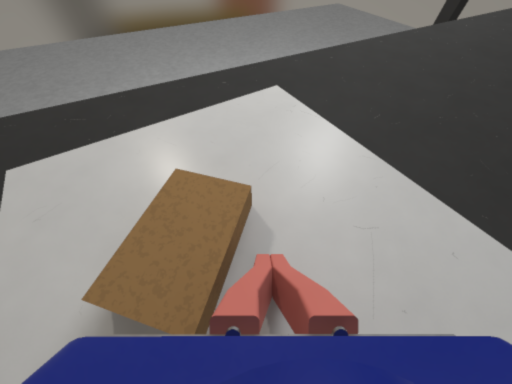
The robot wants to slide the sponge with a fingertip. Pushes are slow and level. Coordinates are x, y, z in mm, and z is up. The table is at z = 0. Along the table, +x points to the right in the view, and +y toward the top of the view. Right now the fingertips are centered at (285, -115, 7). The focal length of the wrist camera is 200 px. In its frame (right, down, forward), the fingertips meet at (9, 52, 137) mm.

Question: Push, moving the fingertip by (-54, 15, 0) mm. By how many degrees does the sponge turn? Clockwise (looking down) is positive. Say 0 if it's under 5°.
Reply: 0
